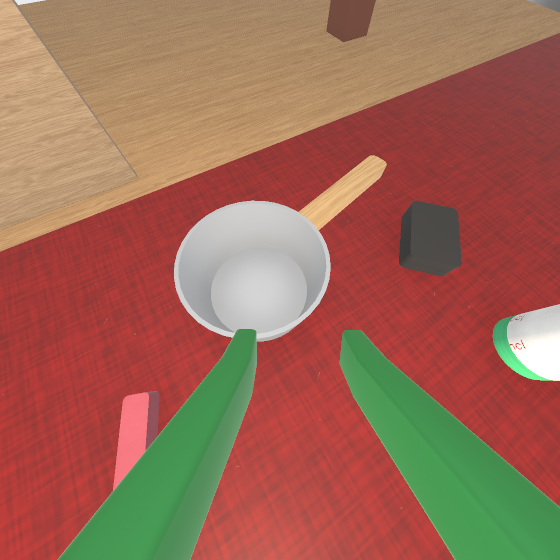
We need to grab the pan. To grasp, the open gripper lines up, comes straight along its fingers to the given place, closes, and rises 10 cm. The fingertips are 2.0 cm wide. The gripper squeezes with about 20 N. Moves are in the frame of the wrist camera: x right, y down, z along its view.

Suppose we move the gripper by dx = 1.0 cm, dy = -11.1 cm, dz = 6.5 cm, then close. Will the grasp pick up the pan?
No.

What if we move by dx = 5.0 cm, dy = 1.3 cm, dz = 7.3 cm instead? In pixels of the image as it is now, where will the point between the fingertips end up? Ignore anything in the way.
(351, 335)

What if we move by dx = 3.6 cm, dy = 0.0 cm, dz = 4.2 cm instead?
(347, 328)
